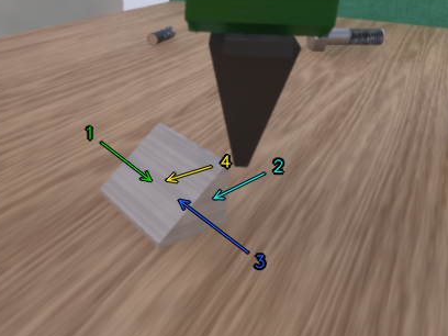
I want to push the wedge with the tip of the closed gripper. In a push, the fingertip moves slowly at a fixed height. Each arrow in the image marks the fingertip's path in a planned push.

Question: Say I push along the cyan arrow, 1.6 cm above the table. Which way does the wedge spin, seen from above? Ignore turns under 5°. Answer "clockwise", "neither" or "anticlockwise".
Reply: clockwise
